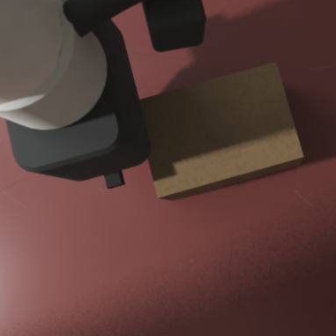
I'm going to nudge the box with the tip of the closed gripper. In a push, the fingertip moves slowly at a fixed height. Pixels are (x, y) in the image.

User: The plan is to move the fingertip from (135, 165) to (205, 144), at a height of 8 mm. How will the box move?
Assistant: It slides along with almost no turn.
